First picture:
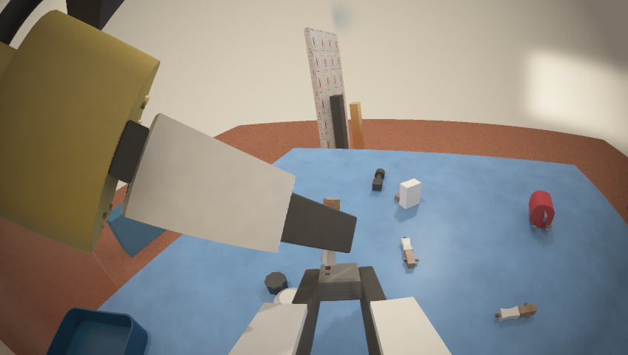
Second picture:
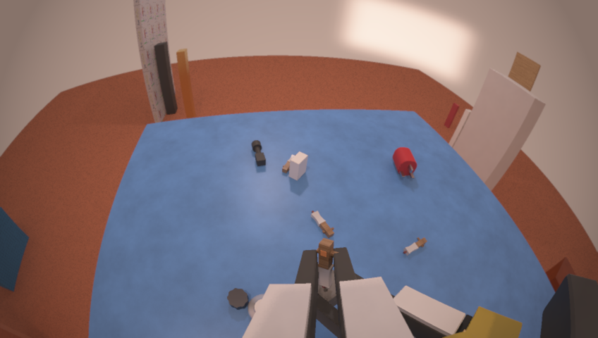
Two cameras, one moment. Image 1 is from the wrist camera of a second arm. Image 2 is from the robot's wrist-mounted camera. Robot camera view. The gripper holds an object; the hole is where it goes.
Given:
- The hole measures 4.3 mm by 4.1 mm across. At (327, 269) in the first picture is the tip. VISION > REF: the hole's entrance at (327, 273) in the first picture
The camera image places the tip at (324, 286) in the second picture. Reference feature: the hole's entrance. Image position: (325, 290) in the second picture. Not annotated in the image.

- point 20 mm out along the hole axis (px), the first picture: (326, 246)
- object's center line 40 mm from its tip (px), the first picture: (331, 211)
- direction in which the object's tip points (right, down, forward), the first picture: [-0.04, 1.00, 0.04]
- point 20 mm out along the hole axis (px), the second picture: (324, 275)
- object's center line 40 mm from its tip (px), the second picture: (326, 251)
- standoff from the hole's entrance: 3.1 mm
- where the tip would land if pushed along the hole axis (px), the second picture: (324, 289)
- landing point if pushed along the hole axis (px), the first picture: (327, 273)
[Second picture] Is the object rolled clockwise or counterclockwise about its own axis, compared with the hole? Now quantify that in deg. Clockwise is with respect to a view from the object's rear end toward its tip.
Can't tell exactly from this view: probably between 11.0° counterclockwise and 68.0° counterclockwise. I'd look again from closer, or from another side.
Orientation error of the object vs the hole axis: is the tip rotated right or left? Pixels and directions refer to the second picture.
left
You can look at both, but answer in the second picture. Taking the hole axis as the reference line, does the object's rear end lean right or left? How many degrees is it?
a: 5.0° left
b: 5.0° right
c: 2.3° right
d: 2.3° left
b
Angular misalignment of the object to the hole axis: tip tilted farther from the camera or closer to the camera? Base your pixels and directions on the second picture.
closer
